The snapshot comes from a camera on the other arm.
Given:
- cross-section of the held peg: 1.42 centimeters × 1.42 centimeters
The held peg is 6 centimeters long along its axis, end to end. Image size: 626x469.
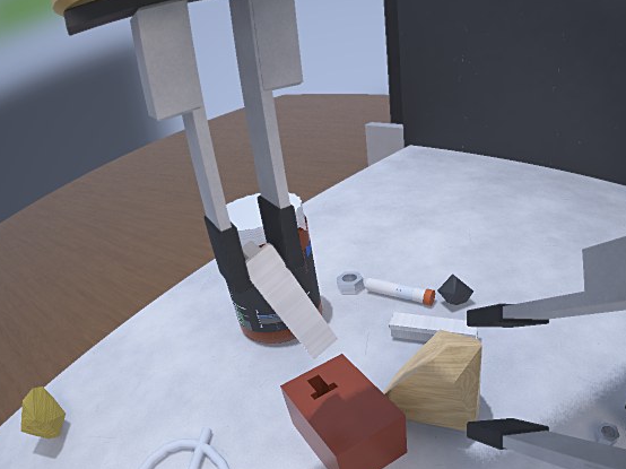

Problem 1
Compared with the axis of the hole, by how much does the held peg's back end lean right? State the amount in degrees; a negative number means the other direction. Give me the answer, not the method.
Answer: -19

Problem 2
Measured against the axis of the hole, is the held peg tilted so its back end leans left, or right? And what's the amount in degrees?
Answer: 19 degrees left

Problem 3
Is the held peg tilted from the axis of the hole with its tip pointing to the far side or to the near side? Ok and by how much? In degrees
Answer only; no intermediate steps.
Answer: 6 degrees to the far side

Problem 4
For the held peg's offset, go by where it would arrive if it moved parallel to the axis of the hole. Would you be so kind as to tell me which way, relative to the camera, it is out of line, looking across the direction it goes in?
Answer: Toward the camera

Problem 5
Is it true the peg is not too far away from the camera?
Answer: Yes

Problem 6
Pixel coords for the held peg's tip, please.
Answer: (319, 342)

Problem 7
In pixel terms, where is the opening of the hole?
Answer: (319, 385)

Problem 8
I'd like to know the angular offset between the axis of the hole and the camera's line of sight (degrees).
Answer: 45

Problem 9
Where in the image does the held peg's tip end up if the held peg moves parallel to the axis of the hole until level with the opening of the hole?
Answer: (331, 396)

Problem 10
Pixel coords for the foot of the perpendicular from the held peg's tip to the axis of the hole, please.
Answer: (306, 331)
